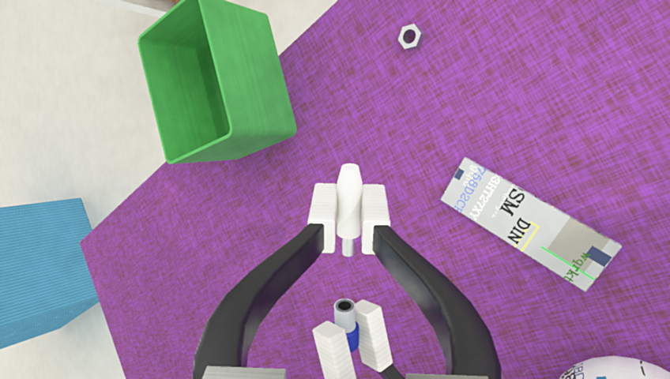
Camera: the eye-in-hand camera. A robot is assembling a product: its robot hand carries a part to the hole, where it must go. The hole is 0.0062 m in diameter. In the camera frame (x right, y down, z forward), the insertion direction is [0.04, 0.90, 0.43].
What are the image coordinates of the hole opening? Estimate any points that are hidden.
(344, 305)
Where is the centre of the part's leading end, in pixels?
(348, 254)
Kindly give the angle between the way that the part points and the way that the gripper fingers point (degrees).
90.0
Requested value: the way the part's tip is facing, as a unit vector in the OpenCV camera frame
[0.00, 0.90, 0.43]
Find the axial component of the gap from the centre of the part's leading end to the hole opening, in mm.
27.9
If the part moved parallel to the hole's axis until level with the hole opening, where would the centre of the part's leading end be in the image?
(349, 304)
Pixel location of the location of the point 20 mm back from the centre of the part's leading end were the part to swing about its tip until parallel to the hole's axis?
(347, 214)
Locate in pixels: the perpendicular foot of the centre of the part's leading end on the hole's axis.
(343, 255)
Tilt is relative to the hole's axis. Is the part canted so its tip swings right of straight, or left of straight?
Left
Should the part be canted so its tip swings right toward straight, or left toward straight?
Right
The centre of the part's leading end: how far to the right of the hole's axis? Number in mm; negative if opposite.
2.3
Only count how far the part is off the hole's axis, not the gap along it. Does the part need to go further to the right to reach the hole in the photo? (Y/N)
N
